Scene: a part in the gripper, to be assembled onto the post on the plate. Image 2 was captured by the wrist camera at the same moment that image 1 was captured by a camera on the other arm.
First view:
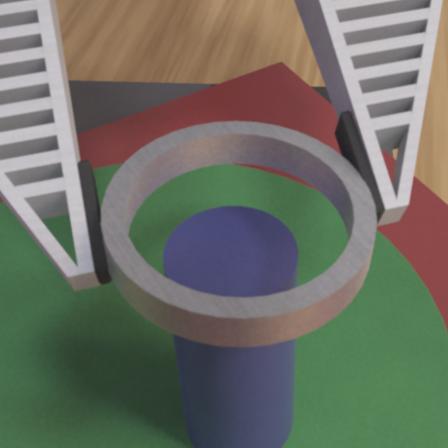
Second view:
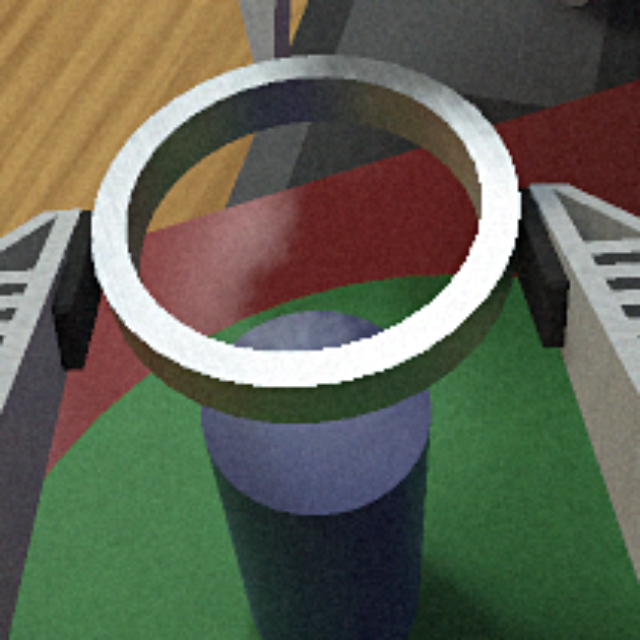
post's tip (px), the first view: (230, 253)

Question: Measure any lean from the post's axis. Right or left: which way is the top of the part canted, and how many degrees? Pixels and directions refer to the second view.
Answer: Left, 3 degrees

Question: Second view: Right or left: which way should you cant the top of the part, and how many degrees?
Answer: Right, 3 degrees
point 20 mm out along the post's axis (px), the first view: (226, 170)
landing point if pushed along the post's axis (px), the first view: (241, 297)
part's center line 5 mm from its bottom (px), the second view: (302, 213)

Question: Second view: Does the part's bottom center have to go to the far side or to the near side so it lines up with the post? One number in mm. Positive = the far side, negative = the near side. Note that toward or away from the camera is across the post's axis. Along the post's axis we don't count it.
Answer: -10.5

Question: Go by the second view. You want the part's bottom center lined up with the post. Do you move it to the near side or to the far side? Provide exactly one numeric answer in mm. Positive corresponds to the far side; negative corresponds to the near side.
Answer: -10.5
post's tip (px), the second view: (315, 406)
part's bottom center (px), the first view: (238, 236)

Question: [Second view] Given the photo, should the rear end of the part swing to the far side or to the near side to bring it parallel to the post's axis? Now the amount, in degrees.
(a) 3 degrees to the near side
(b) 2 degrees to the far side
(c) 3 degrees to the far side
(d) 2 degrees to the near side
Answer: d

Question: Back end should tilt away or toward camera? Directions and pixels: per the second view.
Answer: toward
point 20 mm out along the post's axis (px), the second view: (304, 302)
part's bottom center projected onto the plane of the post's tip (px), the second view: (315, 324)
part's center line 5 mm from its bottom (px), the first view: (239, 214)
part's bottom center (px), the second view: (307, 244)
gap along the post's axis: 15.1 mm

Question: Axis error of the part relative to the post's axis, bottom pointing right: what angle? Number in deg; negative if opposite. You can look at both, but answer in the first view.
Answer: -3

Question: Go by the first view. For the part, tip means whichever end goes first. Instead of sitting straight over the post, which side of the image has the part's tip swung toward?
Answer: Left
